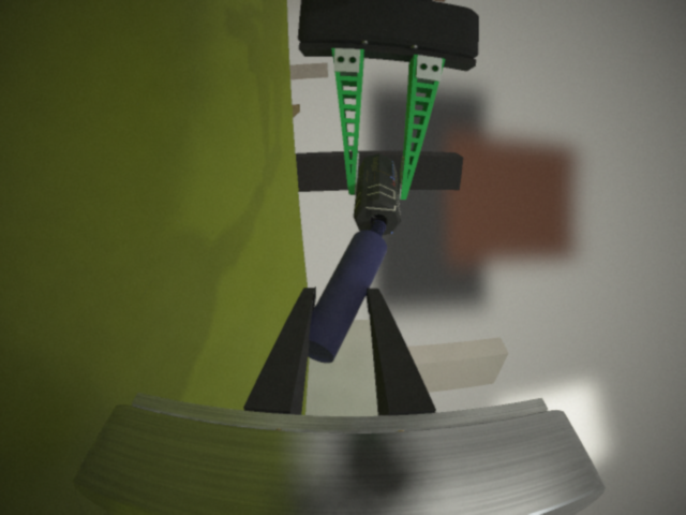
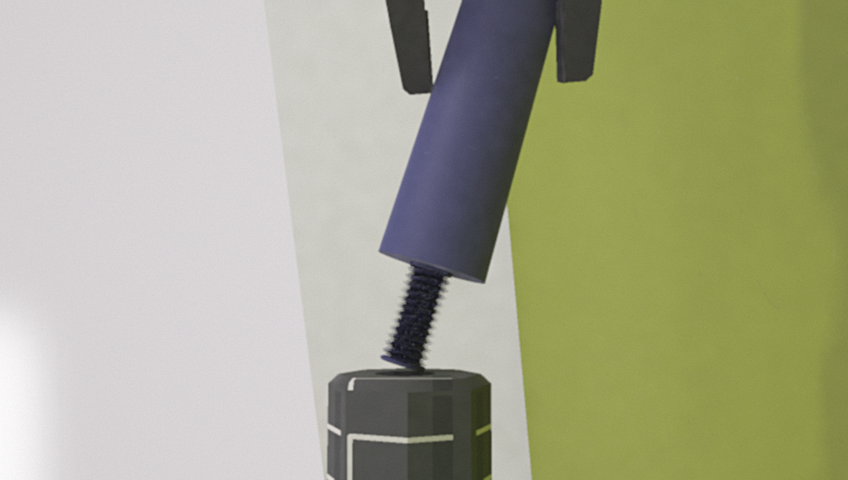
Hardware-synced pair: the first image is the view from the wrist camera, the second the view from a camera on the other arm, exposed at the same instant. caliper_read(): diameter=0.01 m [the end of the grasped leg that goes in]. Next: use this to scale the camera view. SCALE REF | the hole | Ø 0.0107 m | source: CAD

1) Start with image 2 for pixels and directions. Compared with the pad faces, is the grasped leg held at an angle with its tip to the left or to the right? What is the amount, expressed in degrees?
left, 22°
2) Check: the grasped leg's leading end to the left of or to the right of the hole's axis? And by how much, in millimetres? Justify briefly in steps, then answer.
Tip at [402, 365], hole at [405, 373]
Gap along the axis ≈ 1.5 mm
Pushed straight in, it lands at [402, 372]
Its miss has a component of 3.3 px to the left
Scale that way ≈ 4.92 px/mm
Offset = 3.3 / 4.92 = 0.7 mm
Final answer: left, 0.7 mm
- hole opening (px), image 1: [378, 221]
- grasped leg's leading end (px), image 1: [379, 225]
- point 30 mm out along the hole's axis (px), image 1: [378, 251]
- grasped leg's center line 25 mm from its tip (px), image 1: [367, 249]
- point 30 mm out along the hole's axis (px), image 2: [405, 225]
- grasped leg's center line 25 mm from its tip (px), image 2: [437, 249]
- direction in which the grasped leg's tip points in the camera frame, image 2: [-0.29, 0.95, -0.11]
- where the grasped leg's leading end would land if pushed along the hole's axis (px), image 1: [379, 224]
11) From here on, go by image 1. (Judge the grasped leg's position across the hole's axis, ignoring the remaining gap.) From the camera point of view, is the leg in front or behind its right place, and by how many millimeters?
Behind, 2.5 mm
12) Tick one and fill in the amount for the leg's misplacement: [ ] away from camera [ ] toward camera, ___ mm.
Away from camera, 2.5 mm
